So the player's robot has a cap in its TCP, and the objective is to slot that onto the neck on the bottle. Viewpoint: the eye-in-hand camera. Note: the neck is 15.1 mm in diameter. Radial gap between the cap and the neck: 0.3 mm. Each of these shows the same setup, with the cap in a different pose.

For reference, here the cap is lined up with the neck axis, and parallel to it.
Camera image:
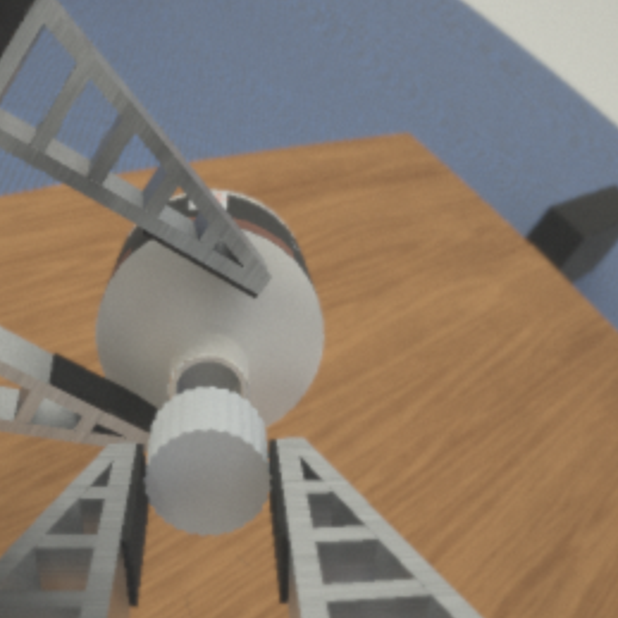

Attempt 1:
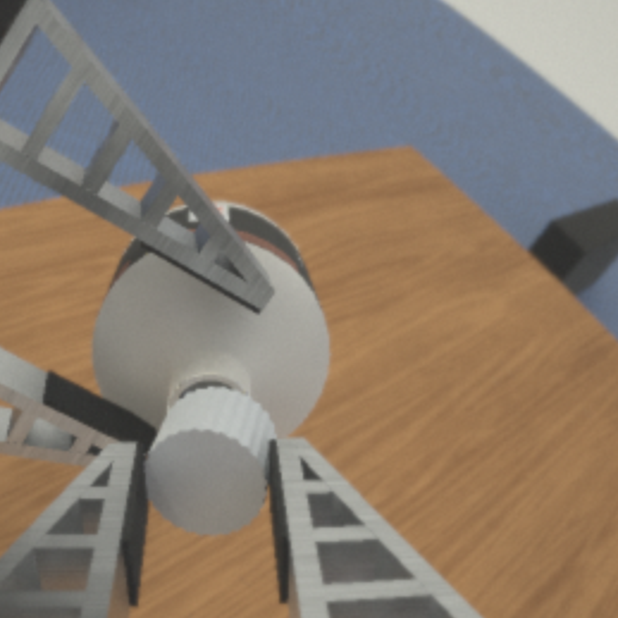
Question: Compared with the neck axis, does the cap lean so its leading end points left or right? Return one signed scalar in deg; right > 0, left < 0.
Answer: 10
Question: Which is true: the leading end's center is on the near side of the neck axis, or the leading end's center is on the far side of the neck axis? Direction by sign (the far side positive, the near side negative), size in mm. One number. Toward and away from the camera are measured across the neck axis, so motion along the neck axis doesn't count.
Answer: 0.1
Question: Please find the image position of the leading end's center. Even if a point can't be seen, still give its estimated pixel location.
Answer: [219, 438]
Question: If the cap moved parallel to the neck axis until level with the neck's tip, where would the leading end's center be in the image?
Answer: [219, 412]

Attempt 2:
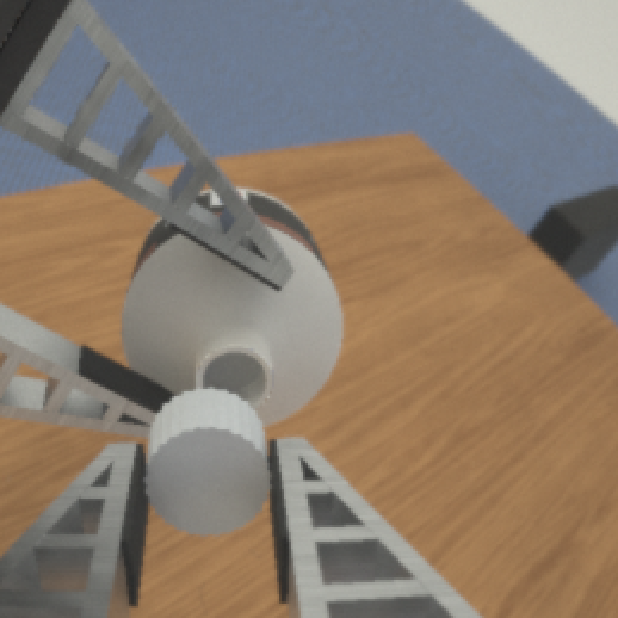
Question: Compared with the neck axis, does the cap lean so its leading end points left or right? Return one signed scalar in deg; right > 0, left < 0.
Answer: -1
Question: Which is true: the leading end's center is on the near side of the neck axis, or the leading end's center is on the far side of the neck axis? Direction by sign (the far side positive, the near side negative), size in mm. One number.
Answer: -0.2
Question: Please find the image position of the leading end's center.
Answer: [207, 440]
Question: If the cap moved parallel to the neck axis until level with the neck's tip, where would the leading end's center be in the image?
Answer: [208, 381]
